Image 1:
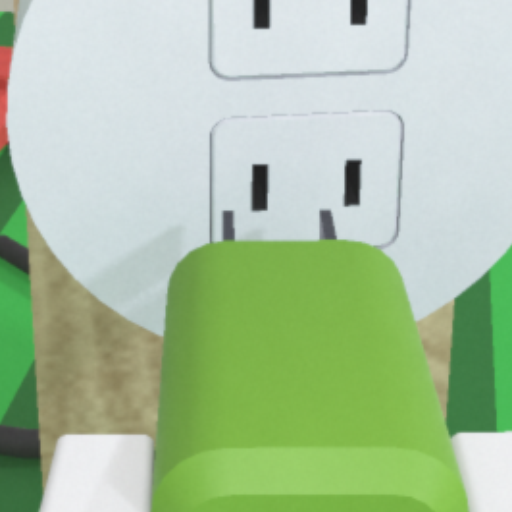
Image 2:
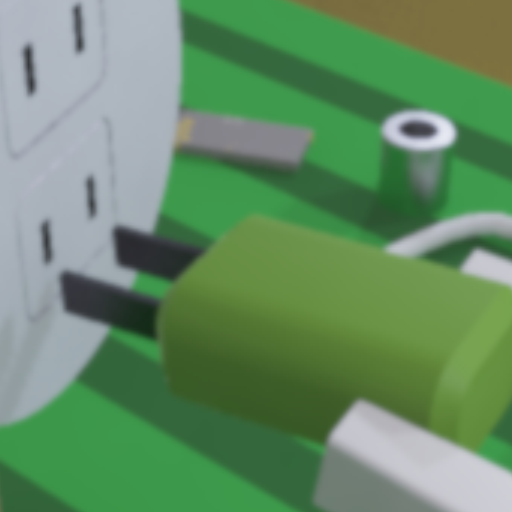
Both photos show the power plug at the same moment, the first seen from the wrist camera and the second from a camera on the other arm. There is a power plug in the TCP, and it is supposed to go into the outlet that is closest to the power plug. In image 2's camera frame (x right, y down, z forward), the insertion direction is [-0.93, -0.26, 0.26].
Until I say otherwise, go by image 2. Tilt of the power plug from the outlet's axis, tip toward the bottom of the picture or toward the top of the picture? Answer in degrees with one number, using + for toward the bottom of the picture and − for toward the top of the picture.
-1

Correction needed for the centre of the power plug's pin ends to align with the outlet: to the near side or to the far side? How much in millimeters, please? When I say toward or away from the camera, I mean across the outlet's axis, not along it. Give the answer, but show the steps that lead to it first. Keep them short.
Image 2: tip at (89, 266), outlet at (69, 219)
Image 1: tip at (276, 230), outlet at (306, 185)
Let g be the gap along the axis, d the offset away from image 2's camera, and s the offset downward in image 2
s ≈ 5.8 mm
In image 2 it looks 4.2 mm out along the axis: 0.9 g + 0.44 d - 0.01 s = 4.2
In image 1 it looks -5.8 mm across the axis (right is positive): 0.53 d - 0.85 s = -5.8
Solving: g = 5.5 mm, d = -1.6 mm
Answer: 1.6 mm to the far side

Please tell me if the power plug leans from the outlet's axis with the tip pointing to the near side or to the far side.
far side

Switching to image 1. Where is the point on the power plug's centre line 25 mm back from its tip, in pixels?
(287, 333)

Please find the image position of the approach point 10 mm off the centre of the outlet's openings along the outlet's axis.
(320, 222)

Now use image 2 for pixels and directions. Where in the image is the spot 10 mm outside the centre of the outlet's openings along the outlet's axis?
(132, 235)

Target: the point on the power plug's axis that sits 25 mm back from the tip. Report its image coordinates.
(243, 313)

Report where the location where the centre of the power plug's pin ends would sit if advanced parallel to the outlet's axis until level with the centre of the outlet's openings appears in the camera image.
(54, 257)

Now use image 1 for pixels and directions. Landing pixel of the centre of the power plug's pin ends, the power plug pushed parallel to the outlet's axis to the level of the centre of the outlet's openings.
(270, 210)

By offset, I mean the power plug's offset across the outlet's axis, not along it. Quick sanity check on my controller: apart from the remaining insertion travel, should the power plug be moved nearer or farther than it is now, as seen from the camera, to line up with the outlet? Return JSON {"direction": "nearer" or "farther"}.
{"direction": "nearer"}

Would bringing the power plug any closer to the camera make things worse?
No
